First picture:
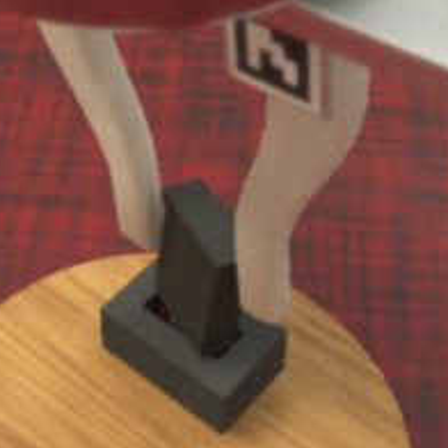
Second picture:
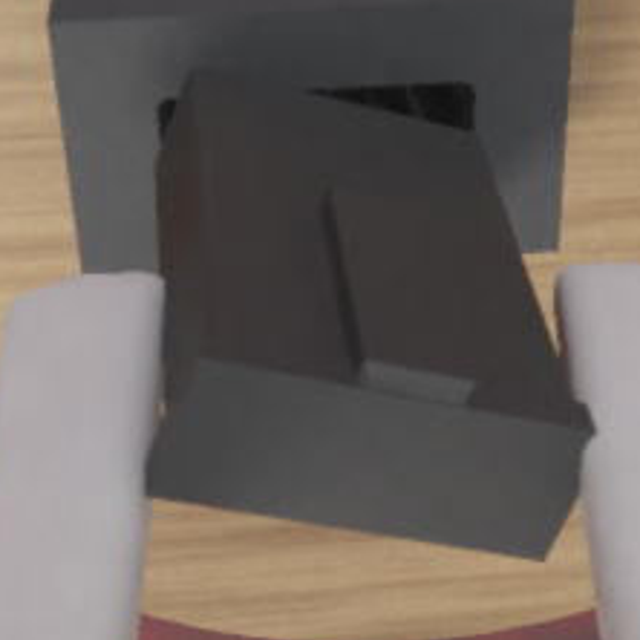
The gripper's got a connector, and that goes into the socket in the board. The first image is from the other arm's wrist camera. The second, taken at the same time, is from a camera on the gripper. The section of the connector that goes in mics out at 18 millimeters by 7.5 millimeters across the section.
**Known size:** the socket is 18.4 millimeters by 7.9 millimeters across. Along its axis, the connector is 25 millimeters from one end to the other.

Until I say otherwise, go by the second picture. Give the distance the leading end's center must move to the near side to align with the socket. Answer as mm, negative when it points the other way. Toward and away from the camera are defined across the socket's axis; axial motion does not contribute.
0

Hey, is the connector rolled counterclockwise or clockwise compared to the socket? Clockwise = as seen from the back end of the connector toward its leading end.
clockwise

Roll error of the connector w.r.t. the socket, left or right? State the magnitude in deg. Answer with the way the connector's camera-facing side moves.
22 degrees right

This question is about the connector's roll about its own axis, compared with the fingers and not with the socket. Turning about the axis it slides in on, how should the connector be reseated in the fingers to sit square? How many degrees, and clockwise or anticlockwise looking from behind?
21 degrees anticlockwise

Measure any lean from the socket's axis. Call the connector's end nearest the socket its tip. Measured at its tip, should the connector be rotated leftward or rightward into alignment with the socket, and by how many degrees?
Rightward, 4°

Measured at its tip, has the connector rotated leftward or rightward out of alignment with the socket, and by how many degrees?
Leftward, 4°
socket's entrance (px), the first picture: (192, 319)
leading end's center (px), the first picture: (192, 316)
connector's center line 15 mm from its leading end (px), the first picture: (202, 261)
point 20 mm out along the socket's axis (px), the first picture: (193, 246)
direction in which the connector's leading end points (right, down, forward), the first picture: [-0.07, 0.83, 0.56]
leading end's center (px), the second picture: (319, 150)
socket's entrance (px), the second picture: (318, 144)
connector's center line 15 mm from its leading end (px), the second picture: (352, 315)
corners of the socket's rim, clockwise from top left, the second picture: (155, 98), (475, 80), (472, 187), (166, 205)
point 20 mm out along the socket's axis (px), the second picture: (338, 399)
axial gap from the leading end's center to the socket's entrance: 1 mm
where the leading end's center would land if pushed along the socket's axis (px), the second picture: (318, 142)
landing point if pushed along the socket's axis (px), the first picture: (192, 319)

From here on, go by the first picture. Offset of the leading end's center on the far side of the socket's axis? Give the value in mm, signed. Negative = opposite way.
0

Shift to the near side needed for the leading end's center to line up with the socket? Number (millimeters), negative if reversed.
0
